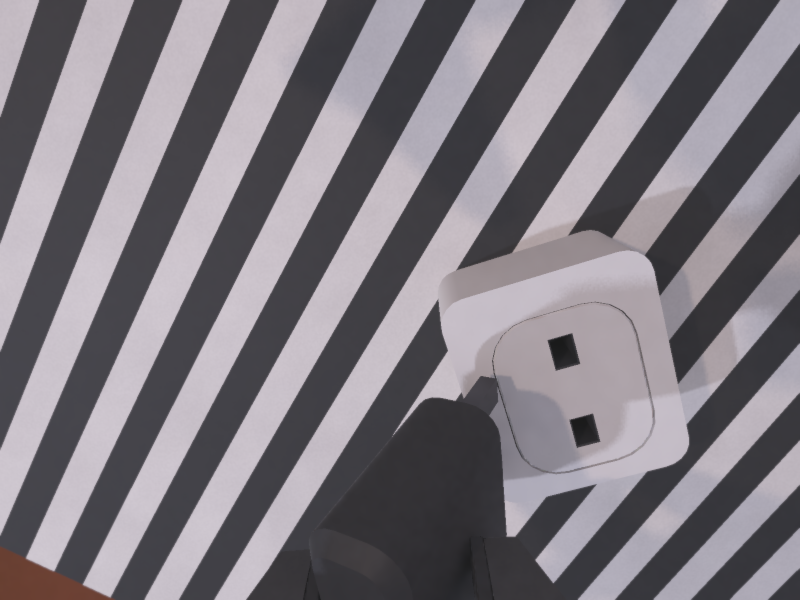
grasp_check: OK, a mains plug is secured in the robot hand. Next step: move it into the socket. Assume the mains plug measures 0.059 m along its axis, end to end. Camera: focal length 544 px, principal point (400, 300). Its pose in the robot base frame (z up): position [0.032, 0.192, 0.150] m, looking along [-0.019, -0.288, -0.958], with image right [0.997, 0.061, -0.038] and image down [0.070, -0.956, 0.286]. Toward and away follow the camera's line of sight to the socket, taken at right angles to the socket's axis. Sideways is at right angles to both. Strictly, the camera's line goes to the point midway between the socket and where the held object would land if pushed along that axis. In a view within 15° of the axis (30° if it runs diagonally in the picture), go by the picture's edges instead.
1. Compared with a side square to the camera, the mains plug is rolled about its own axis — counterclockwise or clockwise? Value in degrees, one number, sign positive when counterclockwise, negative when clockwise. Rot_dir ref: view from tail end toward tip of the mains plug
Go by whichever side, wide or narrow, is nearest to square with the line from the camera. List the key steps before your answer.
Across its tip, its midline runs from (485, 423) to (500, 427)
Square to the camera, that would run from (485, 420) to (500, 430)
So it's rolled about 27° counterclockwise
Final answer: 27

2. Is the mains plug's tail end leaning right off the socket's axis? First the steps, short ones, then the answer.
Tip at (492, 425)
30 mm back along its center line: (439, 512)
If it were straight, that would be at (512, 505)
The difference has a component of 73.4 px left
At about 5.03 px/mm, that's 73.4 / 5.03 = 14.6 mm
Its tail end leans asin(14.6 / 30) = 29° that way, so its tip points right
Final answer: no

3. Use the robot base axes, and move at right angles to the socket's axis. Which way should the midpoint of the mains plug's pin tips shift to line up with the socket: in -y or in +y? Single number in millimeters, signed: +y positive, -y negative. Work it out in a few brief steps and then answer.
Move right ≈ 21.2 mm, along [0.89, 0.46, 0.00]
Move away from the camera ≈ 0.6 mm, along [0.46, -0.89, 0.00]
y: 21.2 × 0.46 + 0.6 × -0.89 = 9.2 mm
Final answer: 9.2

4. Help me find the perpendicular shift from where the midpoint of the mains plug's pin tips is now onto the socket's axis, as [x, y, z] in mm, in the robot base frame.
[19.1, 9.2, 0.0]

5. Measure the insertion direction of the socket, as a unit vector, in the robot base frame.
[0.00, 0.00, -1.00]

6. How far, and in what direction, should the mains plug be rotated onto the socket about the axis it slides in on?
13 degrees counterclockwise

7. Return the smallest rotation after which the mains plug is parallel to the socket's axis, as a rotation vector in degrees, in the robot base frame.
[-12, 27, 0]
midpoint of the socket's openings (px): (574, 392)
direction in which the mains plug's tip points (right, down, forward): [0.49, -0.41, 0.77]
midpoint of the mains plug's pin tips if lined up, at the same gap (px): (577, 397)
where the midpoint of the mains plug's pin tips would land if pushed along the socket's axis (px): (491, 420)
